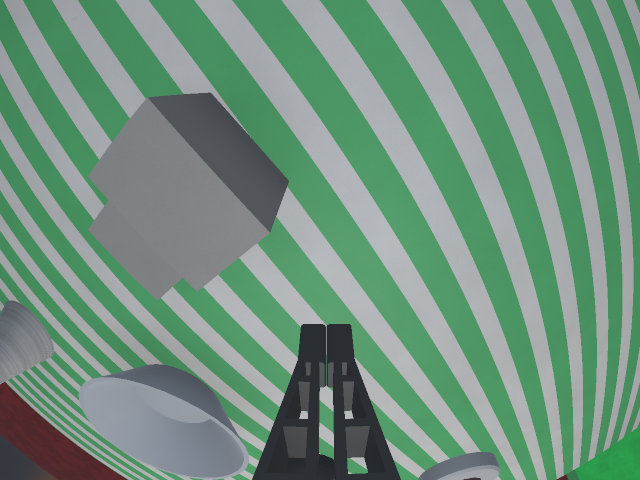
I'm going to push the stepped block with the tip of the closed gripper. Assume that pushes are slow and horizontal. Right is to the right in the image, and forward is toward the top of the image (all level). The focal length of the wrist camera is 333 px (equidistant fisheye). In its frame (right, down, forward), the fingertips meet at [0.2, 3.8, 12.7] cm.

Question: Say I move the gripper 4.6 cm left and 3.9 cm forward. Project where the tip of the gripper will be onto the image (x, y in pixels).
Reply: [195, 248]

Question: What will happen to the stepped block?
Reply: It slides along with almost no turn.

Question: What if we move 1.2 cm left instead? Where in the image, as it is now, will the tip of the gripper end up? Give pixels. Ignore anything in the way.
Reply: [296, 336]
